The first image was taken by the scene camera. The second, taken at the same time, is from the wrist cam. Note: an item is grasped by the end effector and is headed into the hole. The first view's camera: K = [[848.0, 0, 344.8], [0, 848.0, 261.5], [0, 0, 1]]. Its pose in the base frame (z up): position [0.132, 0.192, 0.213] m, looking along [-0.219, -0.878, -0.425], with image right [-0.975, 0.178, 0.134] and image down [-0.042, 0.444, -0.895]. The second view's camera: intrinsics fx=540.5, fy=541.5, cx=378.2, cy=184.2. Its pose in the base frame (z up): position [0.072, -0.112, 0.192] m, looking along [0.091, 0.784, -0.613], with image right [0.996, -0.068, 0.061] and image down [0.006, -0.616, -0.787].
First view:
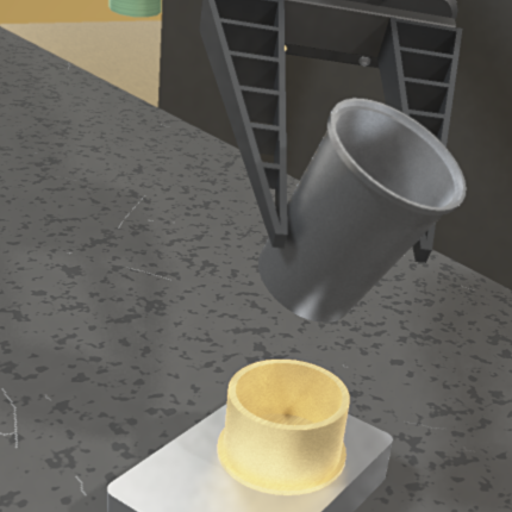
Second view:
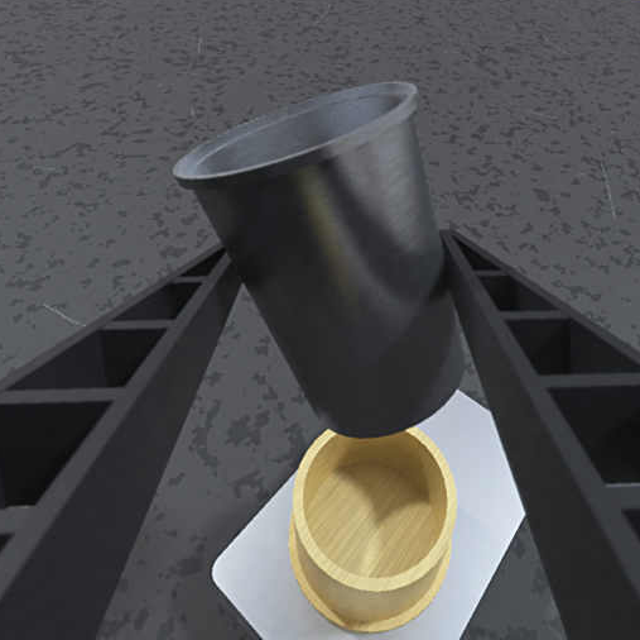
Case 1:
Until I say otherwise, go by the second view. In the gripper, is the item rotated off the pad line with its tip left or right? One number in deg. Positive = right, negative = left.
17

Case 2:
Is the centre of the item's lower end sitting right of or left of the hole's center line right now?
Left

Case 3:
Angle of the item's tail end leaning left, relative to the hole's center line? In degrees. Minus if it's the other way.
22

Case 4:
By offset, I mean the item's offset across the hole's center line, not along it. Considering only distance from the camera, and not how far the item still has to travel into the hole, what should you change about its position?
Move it closer to the camera

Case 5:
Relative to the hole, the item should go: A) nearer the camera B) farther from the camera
A

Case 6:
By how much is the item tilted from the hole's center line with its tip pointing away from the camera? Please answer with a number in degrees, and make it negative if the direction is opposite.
-15
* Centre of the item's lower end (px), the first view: [306, 280]
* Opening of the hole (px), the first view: [289, 392]
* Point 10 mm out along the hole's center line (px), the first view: [292, 368]
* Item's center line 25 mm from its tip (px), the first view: [344, 227]
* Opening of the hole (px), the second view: [375, 492]
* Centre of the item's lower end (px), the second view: [387, 373]
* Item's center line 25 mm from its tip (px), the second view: [350, 274]
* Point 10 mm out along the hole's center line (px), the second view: [377, 474]
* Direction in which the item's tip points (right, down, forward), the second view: [0.29, 0.90, 0.33]
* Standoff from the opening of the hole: 46.6 mm
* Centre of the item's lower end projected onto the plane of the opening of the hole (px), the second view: [374, 473]
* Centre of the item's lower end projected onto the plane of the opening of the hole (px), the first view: [290, 400]
